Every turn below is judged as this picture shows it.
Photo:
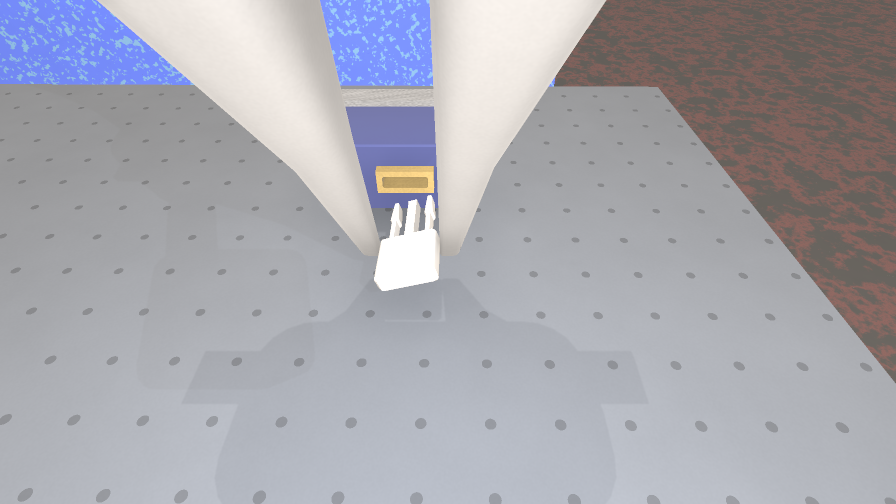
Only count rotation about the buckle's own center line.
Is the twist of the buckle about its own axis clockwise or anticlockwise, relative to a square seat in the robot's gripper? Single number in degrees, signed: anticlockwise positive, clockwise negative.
17
